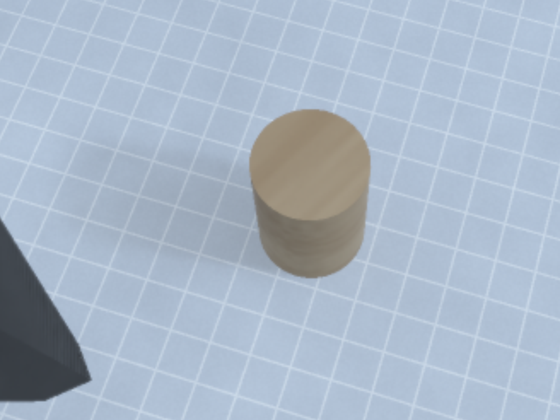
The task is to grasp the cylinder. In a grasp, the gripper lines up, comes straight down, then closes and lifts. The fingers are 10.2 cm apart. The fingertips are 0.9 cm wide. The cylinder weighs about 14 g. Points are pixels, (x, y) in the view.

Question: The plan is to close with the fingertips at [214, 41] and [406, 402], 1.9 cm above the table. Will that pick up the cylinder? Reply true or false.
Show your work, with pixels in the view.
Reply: Way in: clear.
The fingers overlap it by 2.1 cm from their tips.
Width at the pads: 2.6 cm
Once gripped, the pads press on it head-on.
Weight: about 14 g
Center of mass: [310, 197], 0.3 cm horizontally from the middle of where it's gripped
The pads can hold that.
Answer: true
